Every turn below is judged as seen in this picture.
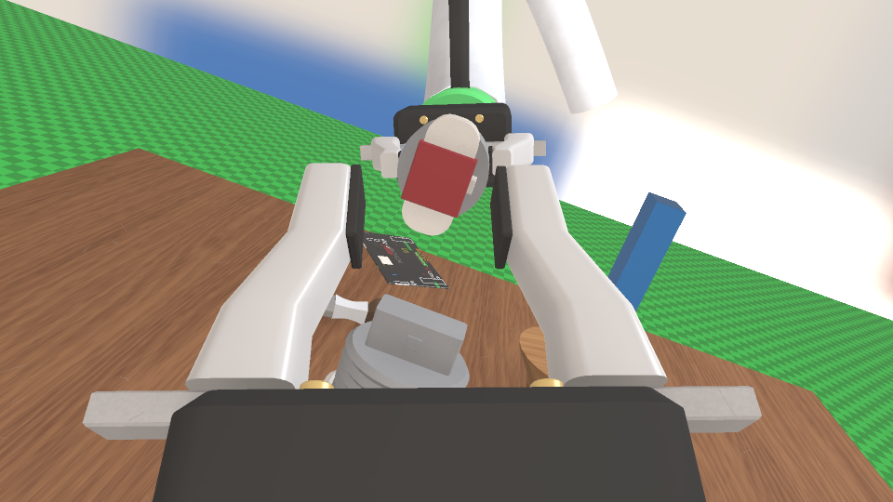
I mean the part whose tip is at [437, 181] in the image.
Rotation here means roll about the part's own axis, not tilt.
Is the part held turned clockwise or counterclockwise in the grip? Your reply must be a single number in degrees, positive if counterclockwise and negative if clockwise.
-21
